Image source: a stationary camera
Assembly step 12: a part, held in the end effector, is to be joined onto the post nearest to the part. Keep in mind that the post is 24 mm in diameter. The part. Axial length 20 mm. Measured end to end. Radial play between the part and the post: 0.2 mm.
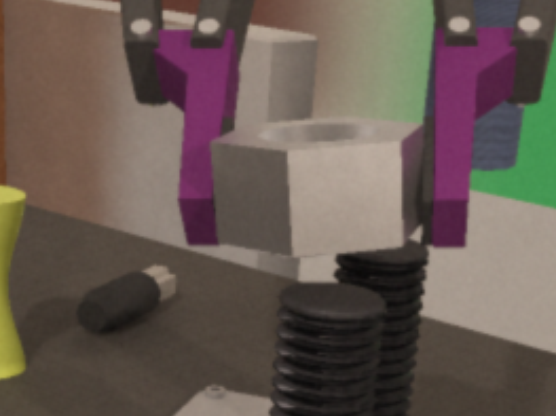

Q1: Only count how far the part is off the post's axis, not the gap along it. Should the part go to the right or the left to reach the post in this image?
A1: The right
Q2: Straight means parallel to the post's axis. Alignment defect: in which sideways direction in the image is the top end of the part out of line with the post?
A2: Left
